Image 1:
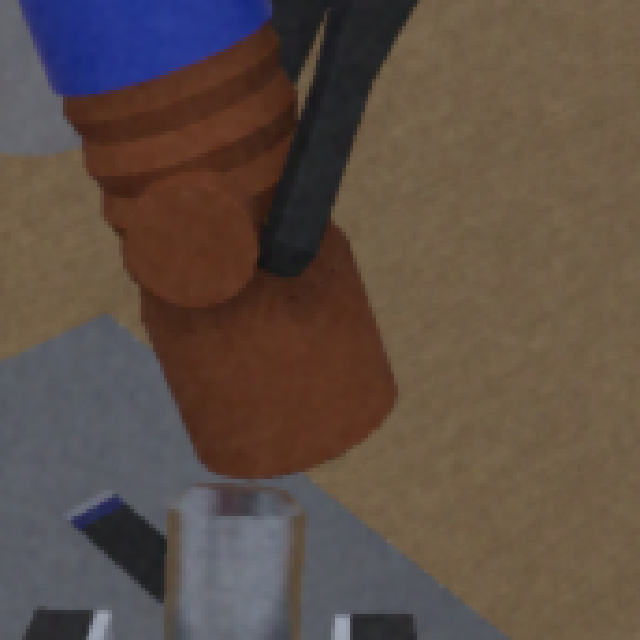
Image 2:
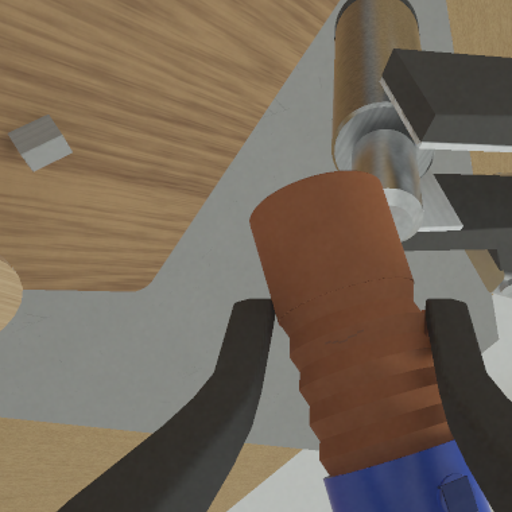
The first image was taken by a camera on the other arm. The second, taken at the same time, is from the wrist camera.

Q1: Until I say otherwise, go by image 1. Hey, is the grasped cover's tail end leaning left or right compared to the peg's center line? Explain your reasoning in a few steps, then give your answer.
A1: Leading end at (297, 420)
30 mm back along its center line: (196, 145)
If it were straight, that would be at (313, 120)
The difference has a component of 112.8 px left
At about 10.36 px/mm, that's 112.8 / 10.36 = 10.9 mm
Its tail end leans asin(10.9 / 30) = 21° that way, so its leading end points right
Answer: left
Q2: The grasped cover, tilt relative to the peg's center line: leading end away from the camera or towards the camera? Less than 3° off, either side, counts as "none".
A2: away
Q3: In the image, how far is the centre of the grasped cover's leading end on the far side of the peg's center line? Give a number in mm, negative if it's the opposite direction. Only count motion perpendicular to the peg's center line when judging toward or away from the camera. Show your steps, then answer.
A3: Image 1: leading end at (297, 420), peg at (238, 487)
Image 2: leading end at (315, 205), peg at (388, 225)
Let g be the gap along the axis, d the offset away from image 1's camera, and s the offset to the right in image 1
s ≈ 5.2 mm
In image 1 it looks 6.9 mm out along the axis: 1.0 g + 0.08 d = 6.9
In image 2 it looks -10.9 mm across the axis (right is positive): -0.93 d + 0.38 s = -10.9
Solving: g = 5.8 mm, d = 13.8 mm
Answer: 13.8
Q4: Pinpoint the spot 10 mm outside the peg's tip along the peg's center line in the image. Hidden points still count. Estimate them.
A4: (244, 376)
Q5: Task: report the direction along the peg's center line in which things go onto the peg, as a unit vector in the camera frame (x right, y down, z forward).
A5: [-0.05, 1.00, -0.04]
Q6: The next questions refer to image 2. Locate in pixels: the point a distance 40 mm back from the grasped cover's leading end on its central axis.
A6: (394, 458)
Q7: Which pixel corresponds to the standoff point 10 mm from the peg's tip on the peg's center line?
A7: (390, 266)
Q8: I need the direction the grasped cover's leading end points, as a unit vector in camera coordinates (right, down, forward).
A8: [-0.29, -0.94, 0.17]
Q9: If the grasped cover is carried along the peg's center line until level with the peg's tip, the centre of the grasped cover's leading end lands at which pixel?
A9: (317, 181)
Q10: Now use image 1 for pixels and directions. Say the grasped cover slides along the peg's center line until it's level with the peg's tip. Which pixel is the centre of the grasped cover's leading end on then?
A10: (293, 478)
